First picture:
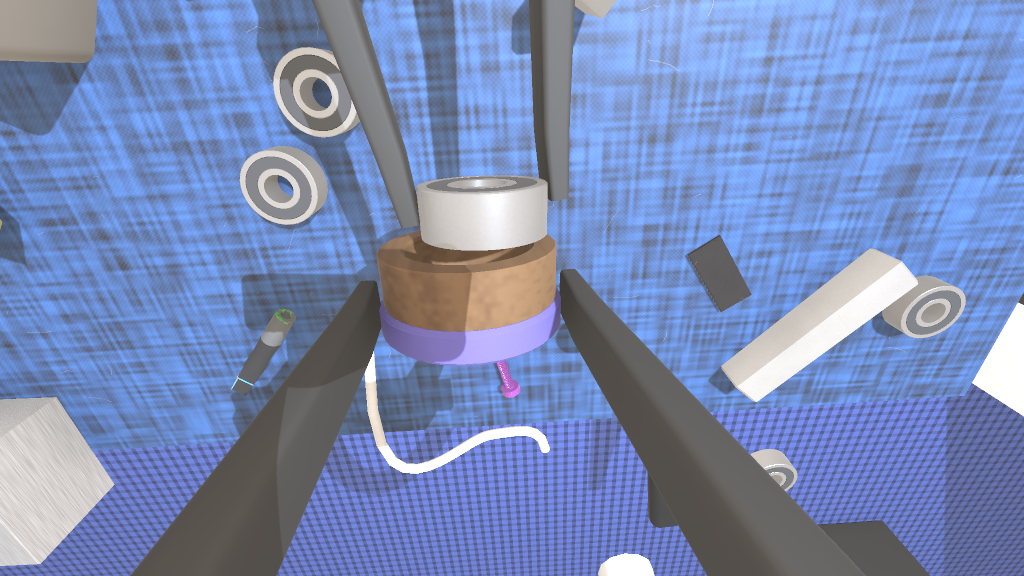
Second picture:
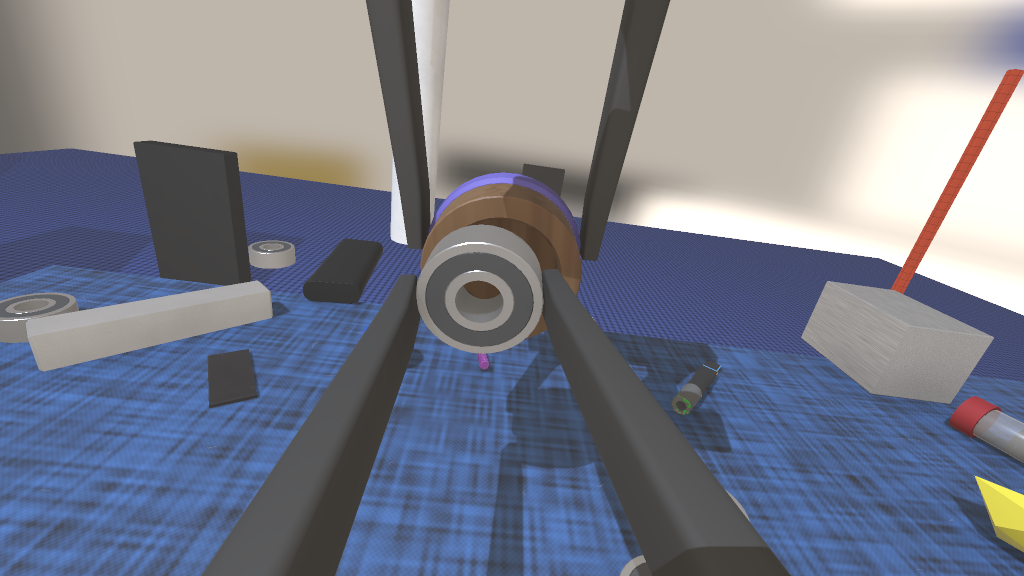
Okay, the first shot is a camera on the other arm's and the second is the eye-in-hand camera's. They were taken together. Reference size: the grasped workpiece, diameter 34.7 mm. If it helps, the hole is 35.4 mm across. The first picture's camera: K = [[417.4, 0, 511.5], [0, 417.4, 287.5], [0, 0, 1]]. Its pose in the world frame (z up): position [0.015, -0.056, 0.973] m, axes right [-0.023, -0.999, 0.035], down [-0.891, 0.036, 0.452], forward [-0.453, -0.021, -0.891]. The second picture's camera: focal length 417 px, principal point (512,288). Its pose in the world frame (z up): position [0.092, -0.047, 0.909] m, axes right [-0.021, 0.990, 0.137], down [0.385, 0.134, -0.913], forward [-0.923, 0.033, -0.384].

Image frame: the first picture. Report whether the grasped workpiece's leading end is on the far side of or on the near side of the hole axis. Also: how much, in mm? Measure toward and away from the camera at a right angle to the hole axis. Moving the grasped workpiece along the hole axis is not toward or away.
0.4 mm to the far side
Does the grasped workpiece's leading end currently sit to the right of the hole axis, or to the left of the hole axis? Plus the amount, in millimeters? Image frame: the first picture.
4.8 mm right
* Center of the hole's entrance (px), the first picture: (468,243)
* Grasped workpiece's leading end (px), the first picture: (484,232)
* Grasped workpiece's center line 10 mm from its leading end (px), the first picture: (482,196)
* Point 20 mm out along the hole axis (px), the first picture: (463,170)
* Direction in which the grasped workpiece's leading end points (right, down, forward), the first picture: [0.03, 0.93, 0.37]
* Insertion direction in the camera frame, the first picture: [0.03, 0.93, 0.37]
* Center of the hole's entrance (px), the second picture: (500,275)
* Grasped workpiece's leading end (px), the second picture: (483,279)
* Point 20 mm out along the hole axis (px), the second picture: (496,309)
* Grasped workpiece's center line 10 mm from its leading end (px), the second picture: (480,296)
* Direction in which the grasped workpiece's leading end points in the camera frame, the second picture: [0.03, -0.47, 0.88]
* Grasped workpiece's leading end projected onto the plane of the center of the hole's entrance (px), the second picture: (484,275)
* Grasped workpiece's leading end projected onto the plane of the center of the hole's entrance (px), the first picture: (485,242)
